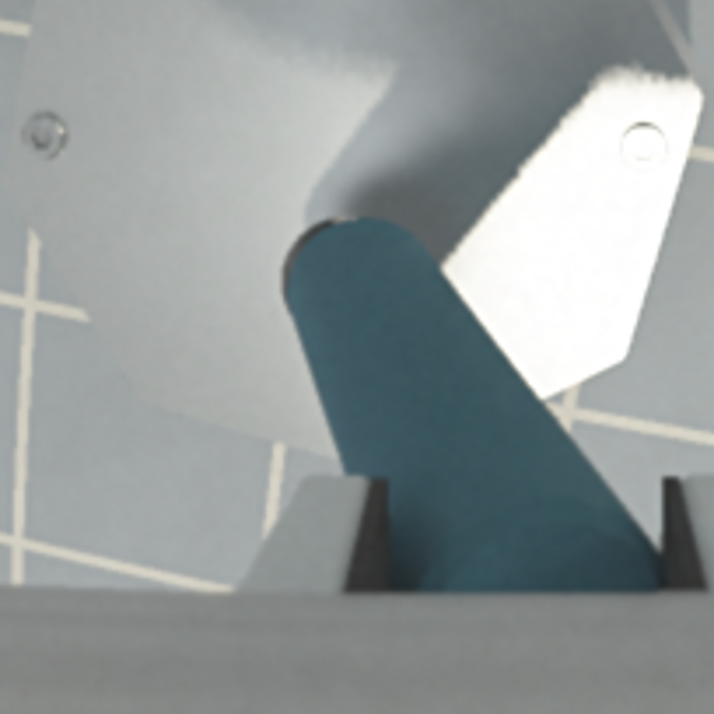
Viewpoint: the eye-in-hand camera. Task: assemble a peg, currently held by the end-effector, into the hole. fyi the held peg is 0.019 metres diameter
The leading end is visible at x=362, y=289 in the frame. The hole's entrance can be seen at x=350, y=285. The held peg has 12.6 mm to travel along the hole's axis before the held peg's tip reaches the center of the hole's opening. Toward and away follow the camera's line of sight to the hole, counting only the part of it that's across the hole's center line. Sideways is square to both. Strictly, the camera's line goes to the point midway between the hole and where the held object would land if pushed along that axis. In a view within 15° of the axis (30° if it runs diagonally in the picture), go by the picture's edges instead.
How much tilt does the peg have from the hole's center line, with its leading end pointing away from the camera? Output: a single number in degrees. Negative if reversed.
11
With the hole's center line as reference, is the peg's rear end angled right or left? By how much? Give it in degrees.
Right, 14°
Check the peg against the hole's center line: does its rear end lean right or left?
Right
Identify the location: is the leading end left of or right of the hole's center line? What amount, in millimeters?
Right, 1.5 mm
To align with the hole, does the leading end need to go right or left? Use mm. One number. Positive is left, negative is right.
1.5
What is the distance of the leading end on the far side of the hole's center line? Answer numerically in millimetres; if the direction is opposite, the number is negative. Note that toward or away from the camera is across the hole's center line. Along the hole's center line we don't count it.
-5.0
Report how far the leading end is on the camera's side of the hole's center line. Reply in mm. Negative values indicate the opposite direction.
5.0
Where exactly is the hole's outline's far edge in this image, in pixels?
x=317, y=343
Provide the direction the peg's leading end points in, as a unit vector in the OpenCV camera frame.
[-0.27, -0.25, 0.93]
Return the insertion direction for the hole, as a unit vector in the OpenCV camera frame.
[0.04, -0.29, 0.96]
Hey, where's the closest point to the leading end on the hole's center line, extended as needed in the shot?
x=332, y=315
